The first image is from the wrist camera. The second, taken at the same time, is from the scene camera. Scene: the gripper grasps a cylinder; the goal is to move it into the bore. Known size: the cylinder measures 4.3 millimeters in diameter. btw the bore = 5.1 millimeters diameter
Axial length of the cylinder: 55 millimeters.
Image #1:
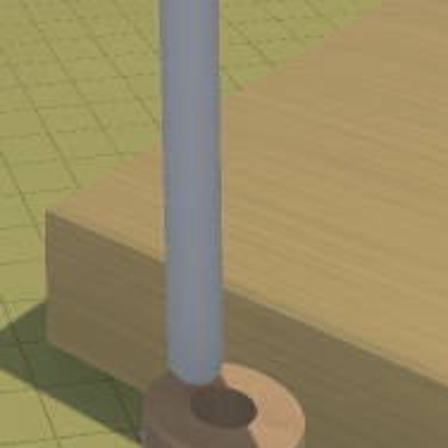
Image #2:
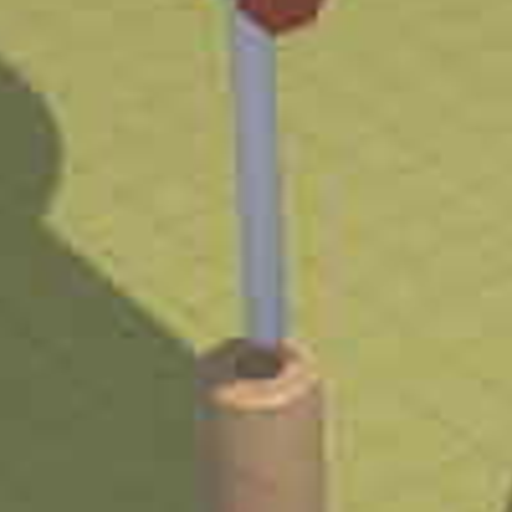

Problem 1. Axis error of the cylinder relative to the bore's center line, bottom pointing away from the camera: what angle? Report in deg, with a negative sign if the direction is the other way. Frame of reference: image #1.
0
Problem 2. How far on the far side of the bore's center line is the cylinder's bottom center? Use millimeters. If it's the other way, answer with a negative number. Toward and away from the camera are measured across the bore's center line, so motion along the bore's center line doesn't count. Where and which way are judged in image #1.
1.6
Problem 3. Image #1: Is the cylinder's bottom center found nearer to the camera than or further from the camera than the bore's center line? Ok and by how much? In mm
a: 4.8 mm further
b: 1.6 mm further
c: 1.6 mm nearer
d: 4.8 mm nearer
b
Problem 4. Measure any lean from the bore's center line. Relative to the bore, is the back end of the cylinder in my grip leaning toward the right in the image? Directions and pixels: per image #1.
No
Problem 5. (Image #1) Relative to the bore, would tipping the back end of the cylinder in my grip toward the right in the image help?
Yes
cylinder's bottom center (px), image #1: (196,379)
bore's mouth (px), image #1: (222,407)
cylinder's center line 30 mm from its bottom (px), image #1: (189,29)
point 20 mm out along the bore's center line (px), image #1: (229,177)
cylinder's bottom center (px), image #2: (267,343)
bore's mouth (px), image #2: (257,366)
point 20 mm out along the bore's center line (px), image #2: (249,191)
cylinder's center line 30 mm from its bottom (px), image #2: (253,72)
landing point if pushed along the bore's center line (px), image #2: (267,352)
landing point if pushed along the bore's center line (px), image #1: (195,390)
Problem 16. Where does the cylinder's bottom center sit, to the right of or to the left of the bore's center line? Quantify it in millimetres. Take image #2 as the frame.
right, 1.1 mm
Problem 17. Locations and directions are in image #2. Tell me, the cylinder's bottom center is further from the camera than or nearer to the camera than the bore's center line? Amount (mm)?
further, 2.4 mm
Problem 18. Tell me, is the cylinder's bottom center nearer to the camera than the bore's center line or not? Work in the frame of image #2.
no
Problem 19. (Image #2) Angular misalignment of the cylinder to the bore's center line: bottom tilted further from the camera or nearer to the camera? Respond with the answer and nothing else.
nearer
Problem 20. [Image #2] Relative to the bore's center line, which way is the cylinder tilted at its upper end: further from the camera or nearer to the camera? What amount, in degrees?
further, 2 degrees
